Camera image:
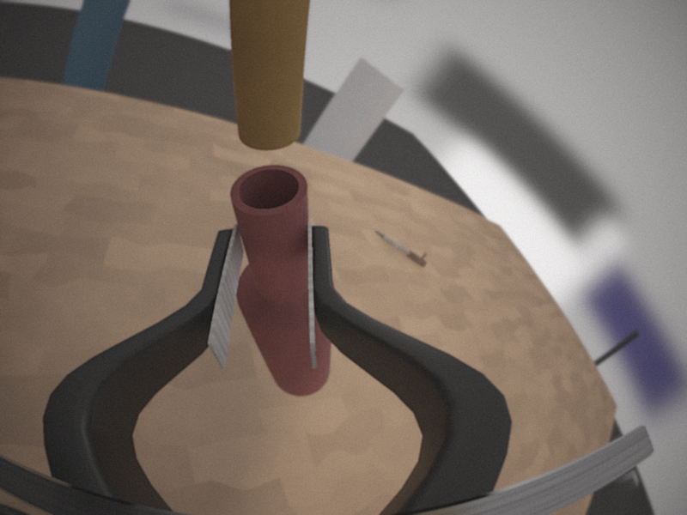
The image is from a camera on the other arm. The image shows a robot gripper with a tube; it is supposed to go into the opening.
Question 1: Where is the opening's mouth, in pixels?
[268, 187]

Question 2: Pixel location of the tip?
[269, 131]

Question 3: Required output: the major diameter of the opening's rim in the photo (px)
61 px

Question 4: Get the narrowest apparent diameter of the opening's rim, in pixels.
39 px

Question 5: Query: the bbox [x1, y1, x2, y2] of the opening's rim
[238, 169, 298, 209]

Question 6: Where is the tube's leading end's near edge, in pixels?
[271, 150]

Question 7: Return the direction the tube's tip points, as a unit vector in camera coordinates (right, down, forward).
[-0.13, 0.52, 0.84]

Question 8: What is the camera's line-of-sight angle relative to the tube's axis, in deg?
54°

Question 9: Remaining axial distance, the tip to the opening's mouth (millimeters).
14 mm

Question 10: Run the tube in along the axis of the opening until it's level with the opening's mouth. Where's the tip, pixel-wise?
[276, 196]

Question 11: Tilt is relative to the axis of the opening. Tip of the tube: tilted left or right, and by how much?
Left by 3°

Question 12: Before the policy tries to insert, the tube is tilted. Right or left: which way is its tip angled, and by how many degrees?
Left, 3 degrees

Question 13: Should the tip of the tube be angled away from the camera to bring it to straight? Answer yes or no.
no

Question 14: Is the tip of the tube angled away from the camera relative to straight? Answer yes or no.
yes

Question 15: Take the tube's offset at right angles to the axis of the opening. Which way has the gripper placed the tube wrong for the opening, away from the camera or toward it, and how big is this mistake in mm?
Toward the camera, 3 mm.

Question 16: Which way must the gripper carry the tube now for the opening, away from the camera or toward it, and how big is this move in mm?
Away from the camera, 3 mm.
